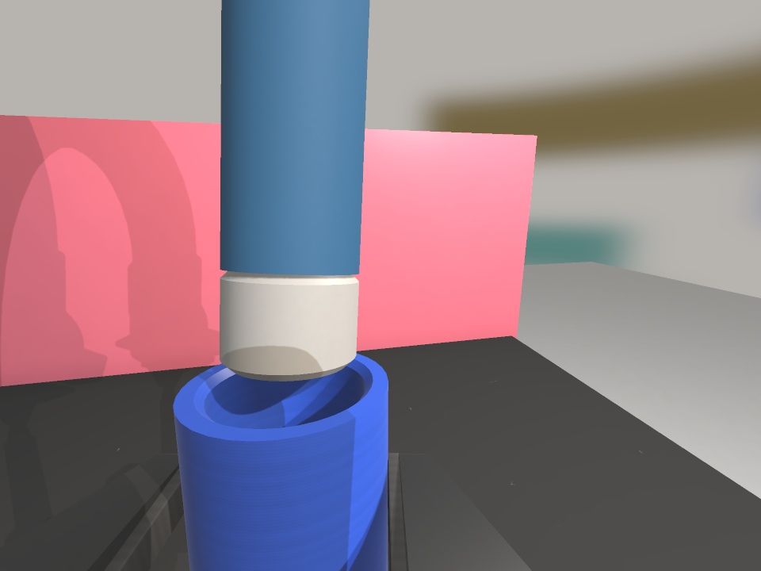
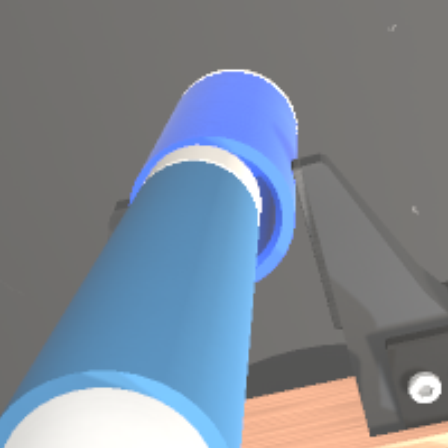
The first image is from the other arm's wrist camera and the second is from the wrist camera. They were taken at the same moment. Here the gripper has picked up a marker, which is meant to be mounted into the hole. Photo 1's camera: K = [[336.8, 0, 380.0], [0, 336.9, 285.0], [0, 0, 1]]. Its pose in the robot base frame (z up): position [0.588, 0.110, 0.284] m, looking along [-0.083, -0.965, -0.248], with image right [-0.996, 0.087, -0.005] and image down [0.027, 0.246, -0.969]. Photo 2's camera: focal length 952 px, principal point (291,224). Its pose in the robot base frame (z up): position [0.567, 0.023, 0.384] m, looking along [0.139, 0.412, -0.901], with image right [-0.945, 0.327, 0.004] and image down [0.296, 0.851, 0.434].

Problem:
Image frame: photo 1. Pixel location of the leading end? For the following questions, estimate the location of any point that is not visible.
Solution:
(291,360)

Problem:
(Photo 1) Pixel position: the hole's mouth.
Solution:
(289,380)

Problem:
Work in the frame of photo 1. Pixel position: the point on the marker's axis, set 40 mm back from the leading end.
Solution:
(298,21)

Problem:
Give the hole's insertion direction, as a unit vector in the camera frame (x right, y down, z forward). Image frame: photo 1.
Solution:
[0.00, 0.99, 0.16]

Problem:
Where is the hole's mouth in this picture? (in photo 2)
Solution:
(211,216)

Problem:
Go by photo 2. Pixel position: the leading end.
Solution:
(202,201)

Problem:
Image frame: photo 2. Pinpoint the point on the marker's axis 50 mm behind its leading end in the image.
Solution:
(155,344)

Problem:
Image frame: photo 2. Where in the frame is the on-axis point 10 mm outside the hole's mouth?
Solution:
(204,243)

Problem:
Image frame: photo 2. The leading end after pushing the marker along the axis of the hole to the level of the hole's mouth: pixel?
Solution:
(202,198)

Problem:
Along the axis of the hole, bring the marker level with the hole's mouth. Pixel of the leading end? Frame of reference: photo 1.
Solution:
(291,370)

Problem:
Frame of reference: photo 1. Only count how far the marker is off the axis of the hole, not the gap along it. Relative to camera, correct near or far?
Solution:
Near

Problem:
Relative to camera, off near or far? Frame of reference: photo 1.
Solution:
Far

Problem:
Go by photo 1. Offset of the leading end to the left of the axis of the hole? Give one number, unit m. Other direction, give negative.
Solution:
0.000

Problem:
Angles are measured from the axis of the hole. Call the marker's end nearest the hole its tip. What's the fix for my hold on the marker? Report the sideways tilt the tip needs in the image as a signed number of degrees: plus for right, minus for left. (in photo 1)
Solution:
3.6°

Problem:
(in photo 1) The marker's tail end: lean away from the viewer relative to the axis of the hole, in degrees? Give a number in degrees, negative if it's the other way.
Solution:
3.5

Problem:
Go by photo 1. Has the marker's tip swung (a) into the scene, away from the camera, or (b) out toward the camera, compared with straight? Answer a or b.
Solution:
b
